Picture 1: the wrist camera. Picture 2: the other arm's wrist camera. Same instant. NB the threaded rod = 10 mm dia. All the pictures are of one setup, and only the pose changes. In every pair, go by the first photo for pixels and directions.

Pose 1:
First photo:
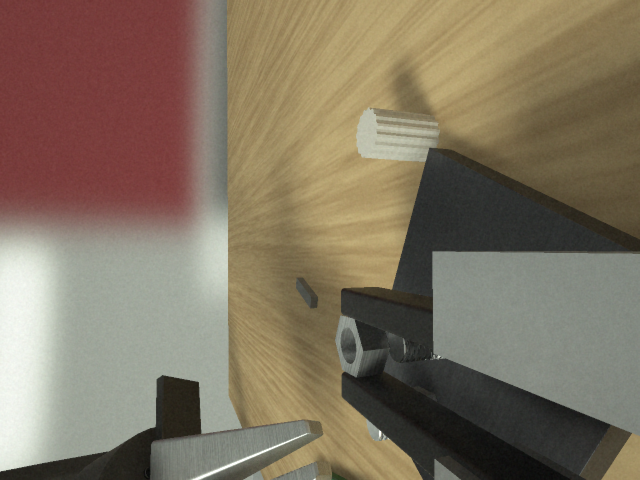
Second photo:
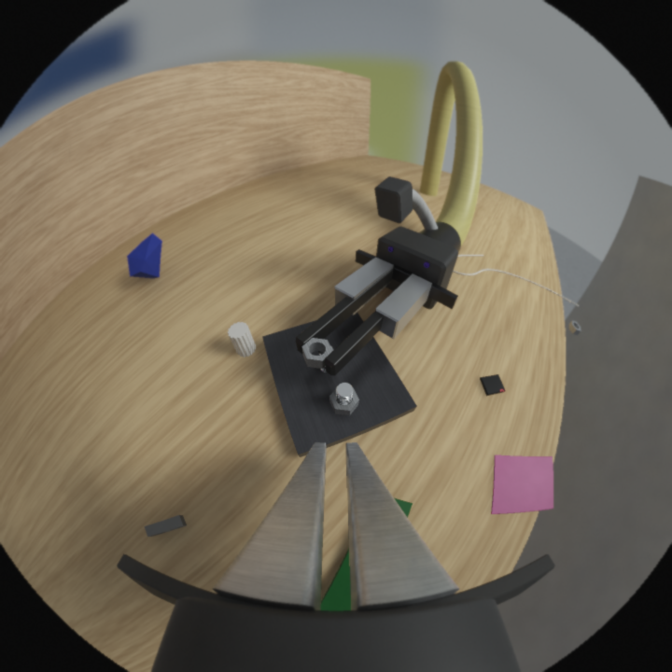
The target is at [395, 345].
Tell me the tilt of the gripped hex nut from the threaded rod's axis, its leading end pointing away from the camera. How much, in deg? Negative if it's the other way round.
2
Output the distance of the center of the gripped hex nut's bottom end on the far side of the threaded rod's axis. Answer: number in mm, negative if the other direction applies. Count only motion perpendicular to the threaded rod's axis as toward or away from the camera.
8.6
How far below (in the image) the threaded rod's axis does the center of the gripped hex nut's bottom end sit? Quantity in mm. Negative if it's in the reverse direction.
-1.3

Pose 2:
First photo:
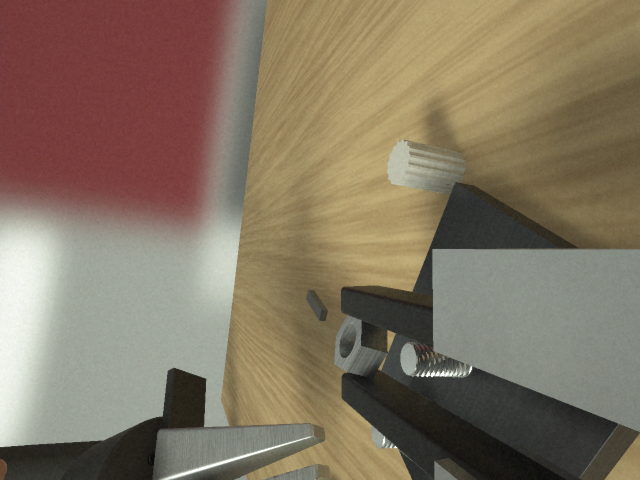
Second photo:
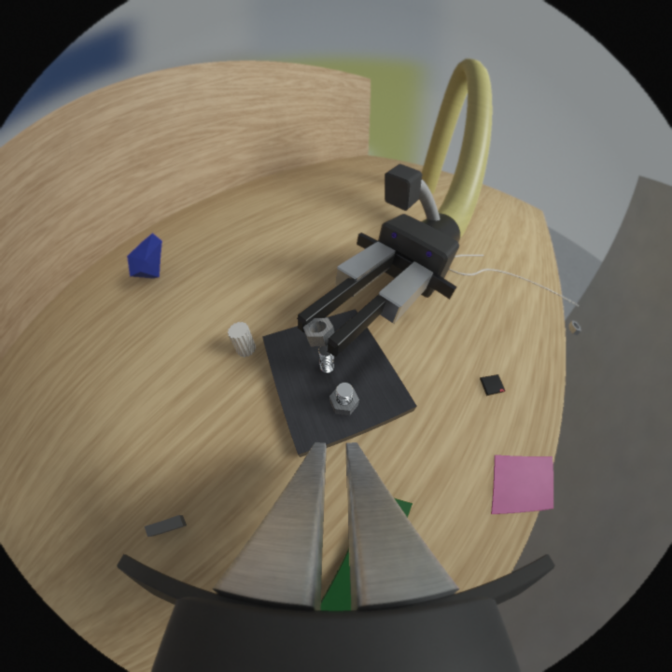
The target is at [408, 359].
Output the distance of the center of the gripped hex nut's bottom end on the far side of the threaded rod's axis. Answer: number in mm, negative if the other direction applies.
0.2
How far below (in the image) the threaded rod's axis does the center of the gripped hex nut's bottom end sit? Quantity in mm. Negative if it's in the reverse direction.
-2.9

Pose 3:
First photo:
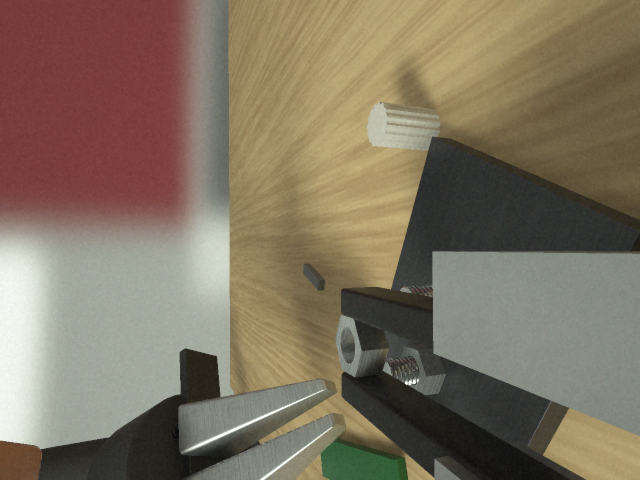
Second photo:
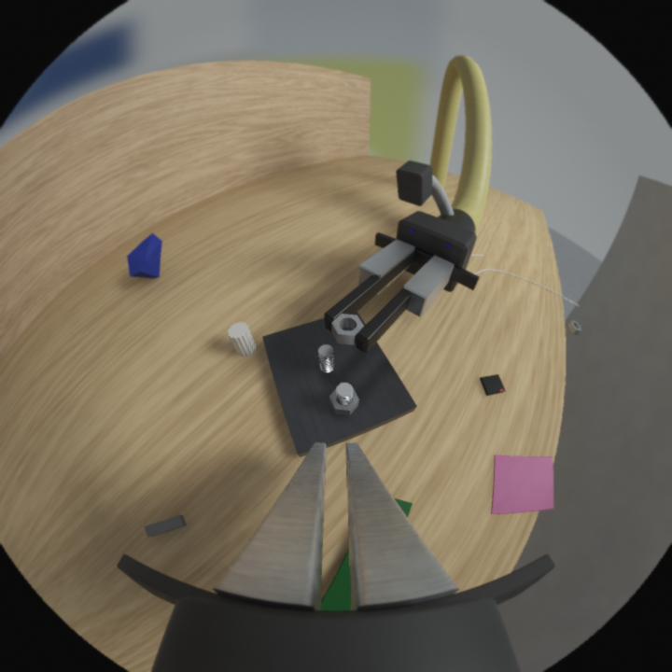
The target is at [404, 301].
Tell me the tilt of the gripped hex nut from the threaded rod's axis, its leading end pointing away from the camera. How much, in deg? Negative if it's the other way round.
0
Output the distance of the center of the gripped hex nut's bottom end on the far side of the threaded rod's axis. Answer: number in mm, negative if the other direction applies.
-6.5
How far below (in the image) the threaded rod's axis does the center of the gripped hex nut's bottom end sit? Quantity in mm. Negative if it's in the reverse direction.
11.6

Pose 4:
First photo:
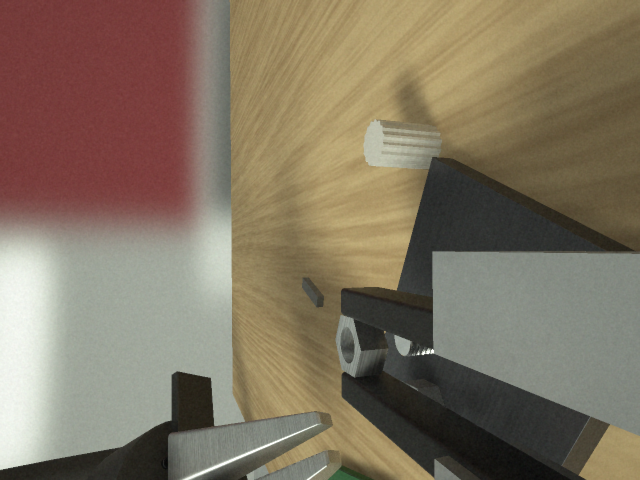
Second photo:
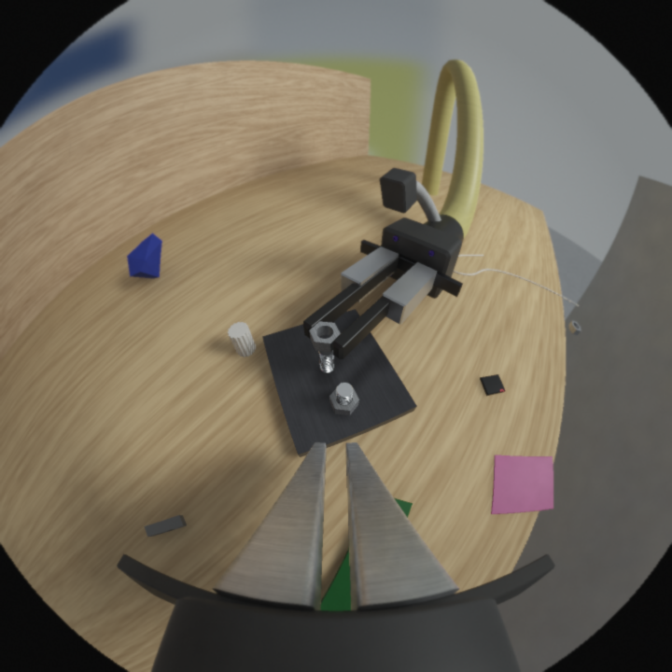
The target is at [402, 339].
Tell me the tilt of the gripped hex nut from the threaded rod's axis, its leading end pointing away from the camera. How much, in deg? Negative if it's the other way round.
0
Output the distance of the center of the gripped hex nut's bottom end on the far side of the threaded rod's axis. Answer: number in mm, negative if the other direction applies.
0.1
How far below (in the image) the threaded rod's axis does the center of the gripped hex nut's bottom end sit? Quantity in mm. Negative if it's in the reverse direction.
0.0
